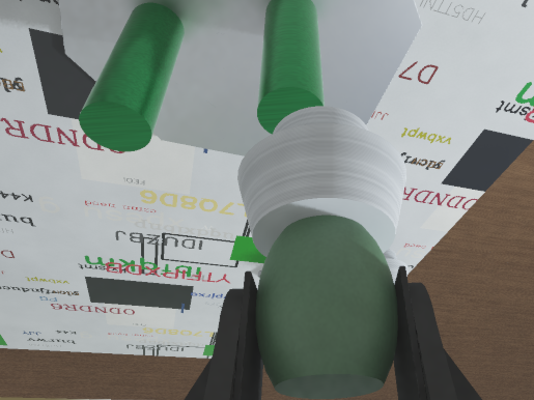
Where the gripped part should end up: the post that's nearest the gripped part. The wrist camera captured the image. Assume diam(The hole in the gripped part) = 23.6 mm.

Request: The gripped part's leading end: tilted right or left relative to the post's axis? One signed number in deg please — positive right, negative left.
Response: +1
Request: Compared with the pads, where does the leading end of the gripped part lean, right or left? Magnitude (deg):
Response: 0°
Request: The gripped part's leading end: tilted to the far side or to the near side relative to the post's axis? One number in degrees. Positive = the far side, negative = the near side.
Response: -3
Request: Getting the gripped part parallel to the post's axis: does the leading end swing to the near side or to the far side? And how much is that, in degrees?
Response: 3° to the far side
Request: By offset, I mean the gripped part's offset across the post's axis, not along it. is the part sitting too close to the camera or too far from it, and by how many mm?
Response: too close to the camera, 10.6 mm
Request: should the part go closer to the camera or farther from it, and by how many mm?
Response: farther from the camera, 10.6 mm
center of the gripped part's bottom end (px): (321, 142)
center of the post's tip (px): (291, 114)
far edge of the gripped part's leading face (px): (320, 172)
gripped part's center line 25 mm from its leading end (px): (323, 221)
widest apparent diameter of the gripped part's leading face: 98 px
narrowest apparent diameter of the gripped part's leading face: 67 px
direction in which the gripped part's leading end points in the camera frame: [-0.03, -0.78, 0.63]
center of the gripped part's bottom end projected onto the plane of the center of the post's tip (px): (317, 87)
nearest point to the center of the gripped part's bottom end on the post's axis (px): (290, 169)
